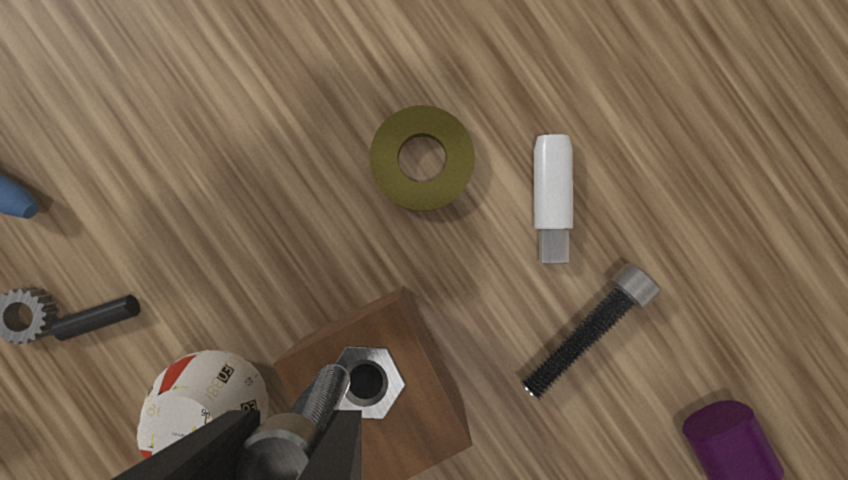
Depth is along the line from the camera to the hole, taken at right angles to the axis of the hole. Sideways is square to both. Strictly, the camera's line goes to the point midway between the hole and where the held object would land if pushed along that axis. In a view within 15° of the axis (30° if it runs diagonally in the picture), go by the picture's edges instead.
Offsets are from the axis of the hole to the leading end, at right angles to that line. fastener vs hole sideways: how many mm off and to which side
10.2 mm, left
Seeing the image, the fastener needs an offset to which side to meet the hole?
The right
